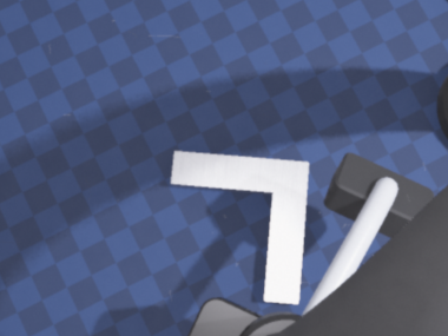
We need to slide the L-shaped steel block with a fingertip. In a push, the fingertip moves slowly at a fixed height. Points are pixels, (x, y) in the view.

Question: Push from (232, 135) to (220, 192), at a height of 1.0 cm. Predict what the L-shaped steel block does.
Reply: It slides, and turns counterclockwise by about 20° (seen from above).
